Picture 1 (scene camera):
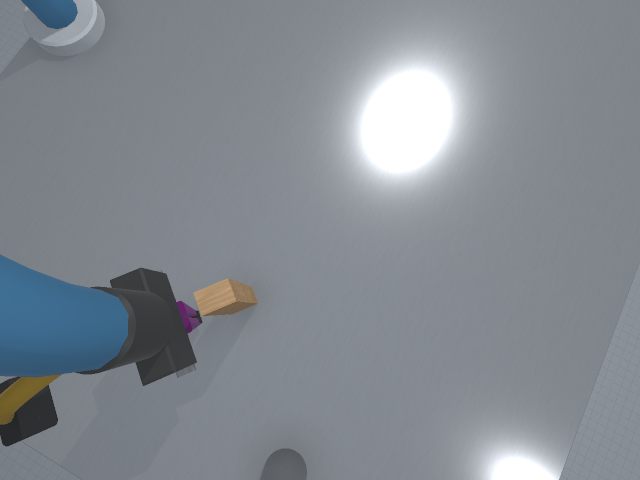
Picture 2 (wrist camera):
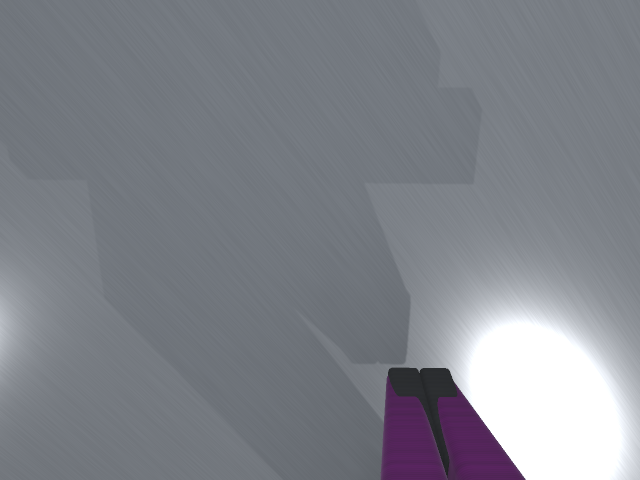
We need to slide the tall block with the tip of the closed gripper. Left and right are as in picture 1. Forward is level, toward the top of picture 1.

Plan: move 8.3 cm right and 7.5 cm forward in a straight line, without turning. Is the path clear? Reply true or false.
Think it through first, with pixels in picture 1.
Path of the gripper's tip: (191, 320) to (272, 250)
Height above the table: 1.4 cm to 1.4 cm
After 2.5 cm, a finger hits the tall block at (210, 300).
Answer: false
